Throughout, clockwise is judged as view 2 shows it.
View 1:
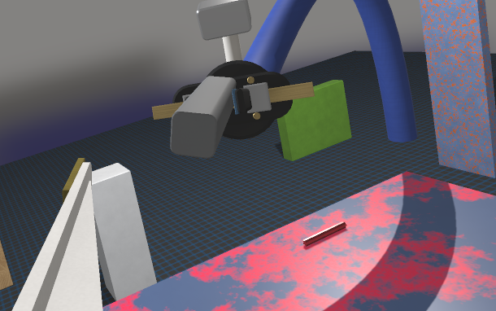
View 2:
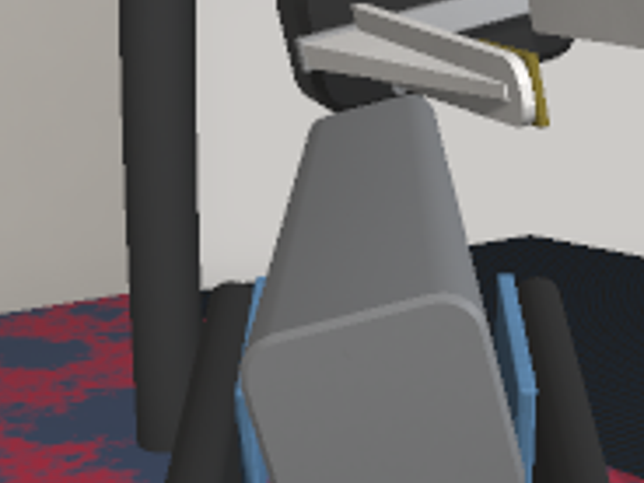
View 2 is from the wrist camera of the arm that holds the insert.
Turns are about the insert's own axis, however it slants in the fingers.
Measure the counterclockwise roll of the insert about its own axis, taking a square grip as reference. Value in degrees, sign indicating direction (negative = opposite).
14.2

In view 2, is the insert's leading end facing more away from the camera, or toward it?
Away

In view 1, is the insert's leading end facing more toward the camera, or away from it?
Toward

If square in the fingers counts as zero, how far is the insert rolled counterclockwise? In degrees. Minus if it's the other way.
14.2
